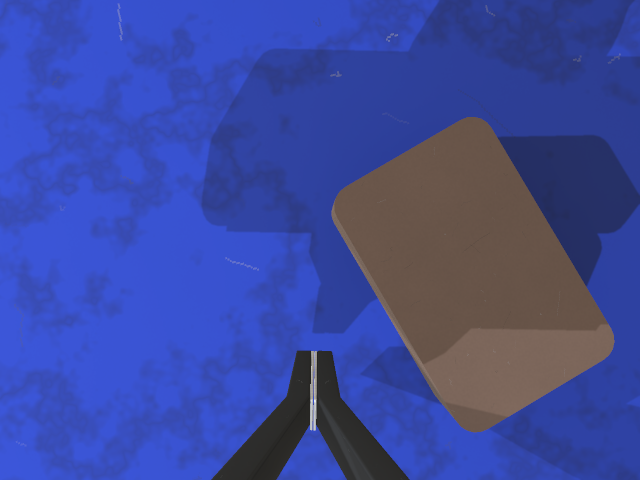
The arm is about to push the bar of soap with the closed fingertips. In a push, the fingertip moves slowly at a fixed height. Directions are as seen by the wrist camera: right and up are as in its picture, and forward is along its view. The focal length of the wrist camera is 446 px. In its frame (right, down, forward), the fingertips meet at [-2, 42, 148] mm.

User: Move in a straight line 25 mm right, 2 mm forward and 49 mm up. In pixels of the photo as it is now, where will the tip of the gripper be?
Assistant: [389, 218]

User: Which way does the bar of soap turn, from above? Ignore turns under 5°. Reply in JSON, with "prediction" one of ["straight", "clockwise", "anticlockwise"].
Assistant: {"prediction": "clockwise"}

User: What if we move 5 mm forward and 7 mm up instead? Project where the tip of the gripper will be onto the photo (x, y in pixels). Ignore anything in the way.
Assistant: [314, 339]
